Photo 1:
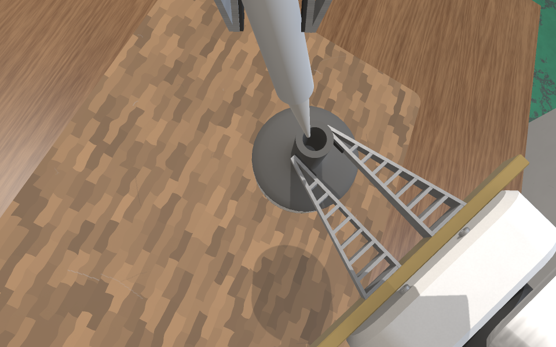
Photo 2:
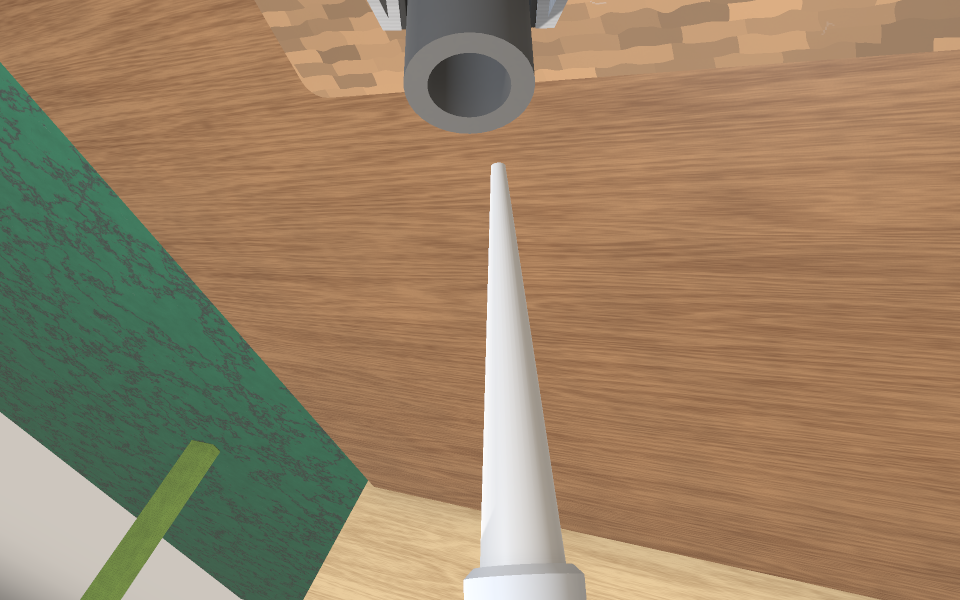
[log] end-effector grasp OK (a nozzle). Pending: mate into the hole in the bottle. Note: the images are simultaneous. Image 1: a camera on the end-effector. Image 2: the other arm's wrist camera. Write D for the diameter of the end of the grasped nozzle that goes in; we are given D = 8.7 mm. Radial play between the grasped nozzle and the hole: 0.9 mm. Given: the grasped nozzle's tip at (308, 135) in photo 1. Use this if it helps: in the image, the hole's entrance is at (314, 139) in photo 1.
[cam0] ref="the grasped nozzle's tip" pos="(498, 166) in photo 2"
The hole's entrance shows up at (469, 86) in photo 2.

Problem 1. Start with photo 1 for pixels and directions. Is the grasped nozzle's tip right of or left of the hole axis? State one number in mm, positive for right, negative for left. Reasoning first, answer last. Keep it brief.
Tip at (308, 135), hole at (314, 139)
Gap along the axis ≈ 11.9 mm
Pushed straight in, it lands at (306, 140)
Its miss has a component of 8.7 px left
Scale that way ≈ 2.29 px/mm
Offset = 8.7 / 2.29 = 3.8 mm
Answer: -3.8

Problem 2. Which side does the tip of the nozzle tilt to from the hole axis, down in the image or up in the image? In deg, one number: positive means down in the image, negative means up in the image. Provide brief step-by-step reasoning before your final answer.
Tip at (308, 135)
50 mm back along its center line: (293, 83)
If it were straight, that would be at (321, 104)
The difference has a component of 21.9 px up in the image
At about 3.15 px/mm, that's 21.9 / 3.15 = 7.0 mm
Its rear end leans asin(7.0 / 50) = 8° that way, so its tip points down in the image
Answer: 8

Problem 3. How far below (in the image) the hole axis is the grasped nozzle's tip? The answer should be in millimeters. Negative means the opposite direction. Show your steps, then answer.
Tip at (308, 135), hole at (314, 139)
Gap along the axis ≈ 11.9 mm
Pushed straight in, it lands at (306, 140)
Its miss has a component of 1.9 px down in the image
Scale that way ≈ 2.26 px/mm
Offset = 1.9 / 2.26 = 0.8 mm
Answer: 0.8

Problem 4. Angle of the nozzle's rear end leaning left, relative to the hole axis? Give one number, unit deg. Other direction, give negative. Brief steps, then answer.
Tip at (308, 135)
50 mm back along its center line: (293, 83)
If it were straight, that would be at (321, 104)
The difference has a component of 27.1 px left
At about 3.23 px/mm, that's 27.1 / 3.23 = 8.4 mm
Its rear end leans asin(8.4 / 50) = 10° that way, so its tip points right
Answer: 10
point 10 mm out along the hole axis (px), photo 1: (316, 134)
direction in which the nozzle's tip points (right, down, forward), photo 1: [0.16, 0.25, 0.96]
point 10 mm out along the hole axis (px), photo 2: (470, 144)
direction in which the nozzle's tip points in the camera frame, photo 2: [-0.04, -0.93, 0.35]
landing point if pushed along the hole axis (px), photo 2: (495, 97)

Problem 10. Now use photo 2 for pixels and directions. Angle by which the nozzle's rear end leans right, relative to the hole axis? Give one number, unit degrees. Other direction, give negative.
1
